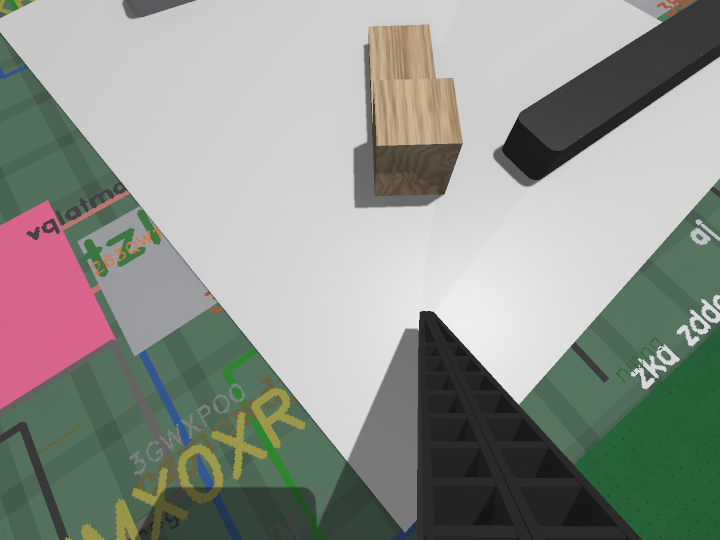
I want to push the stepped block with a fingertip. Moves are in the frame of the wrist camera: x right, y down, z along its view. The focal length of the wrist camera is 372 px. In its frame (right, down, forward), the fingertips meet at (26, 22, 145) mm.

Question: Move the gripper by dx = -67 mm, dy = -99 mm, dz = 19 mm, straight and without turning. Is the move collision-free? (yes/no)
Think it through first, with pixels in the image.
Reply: Path of the gripper's tip: (425, 325) to (265, 95)
Height above the table: 12 mm to 30 mm
Nothing is in the way.
Answer: yes

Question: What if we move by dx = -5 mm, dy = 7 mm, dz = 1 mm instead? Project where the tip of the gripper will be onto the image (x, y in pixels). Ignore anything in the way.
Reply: (411, 342)
